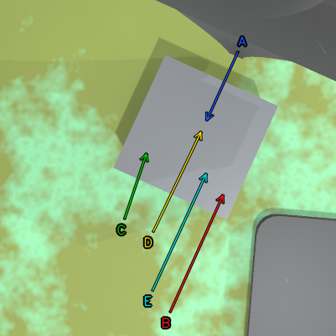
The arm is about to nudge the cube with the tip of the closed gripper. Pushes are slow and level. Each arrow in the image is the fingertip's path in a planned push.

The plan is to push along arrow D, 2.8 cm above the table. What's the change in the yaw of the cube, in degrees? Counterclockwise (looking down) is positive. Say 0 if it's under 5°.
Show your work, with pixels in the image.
The push goes from (153, 231) to (200, 132).
In the image, it goes mostly up.
The center of mass is at (198, 139).
The push's line passes through the center of mass.
Pushing up, through the center of mass, slides it with almost no turn.
Answer: 0
